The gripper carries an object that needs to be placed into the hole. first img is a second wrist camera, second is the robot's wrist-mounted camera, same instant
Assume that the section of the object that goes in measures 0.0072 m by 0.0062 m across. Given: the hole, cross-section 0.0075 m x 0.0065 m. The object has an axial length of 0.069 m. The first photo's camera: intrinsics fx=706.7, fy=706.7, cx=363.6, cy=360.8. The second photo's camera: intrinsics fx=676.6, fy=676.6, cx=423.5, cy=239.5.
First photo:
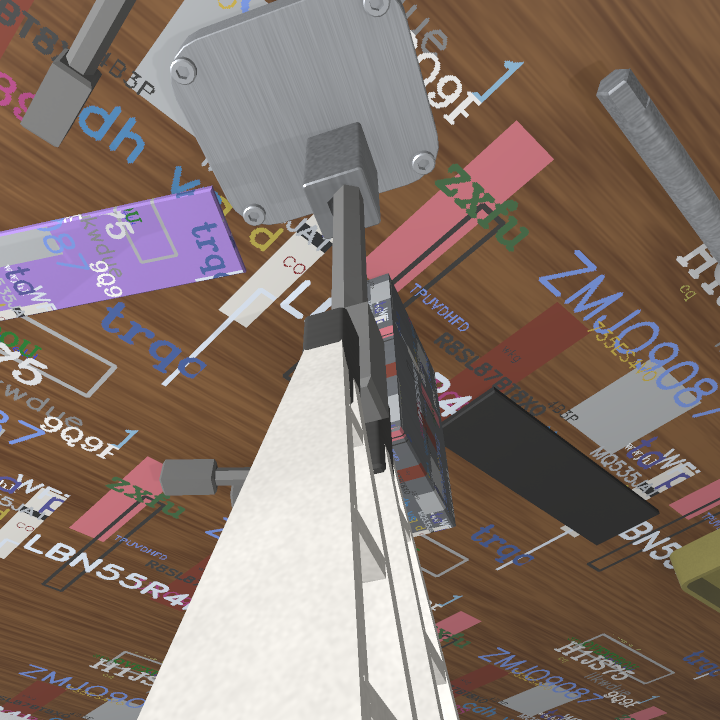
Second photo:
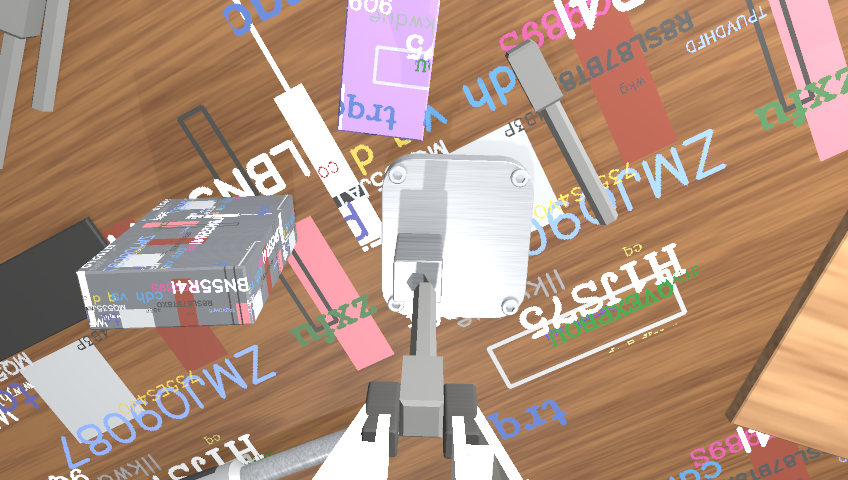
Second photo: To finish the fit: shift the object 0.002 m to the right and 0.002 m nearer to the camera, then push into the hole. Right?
No. That move goes the wrong way. Shift the object 0.002 m to the left and 0.002 m nearer to the camera. Then guide it straight in.
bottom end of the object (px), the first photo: x=348, y=197
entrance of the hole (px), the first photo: x=342, y=205
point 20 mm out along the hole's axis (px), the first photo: x=342, y=251
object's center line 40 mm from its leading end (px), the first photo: x=349, y=299
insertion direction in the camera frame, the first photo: [-0.02, -0.67, 0.74]
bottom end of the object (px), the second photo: x=424, y=291
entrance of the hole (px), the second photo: x=417, y=282
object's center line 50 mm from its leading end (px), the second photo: x=422, y=375
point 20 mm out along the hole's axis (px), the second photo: x=416, y=310
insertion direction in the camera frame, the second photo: [0.01, -0.36, 0.93]
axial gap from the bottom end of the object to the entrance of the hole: 0.002 m
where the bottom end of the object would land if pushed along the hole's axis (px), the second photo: x=424, y=289
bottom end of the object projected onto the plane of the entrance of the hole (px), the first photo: x=348, y=194
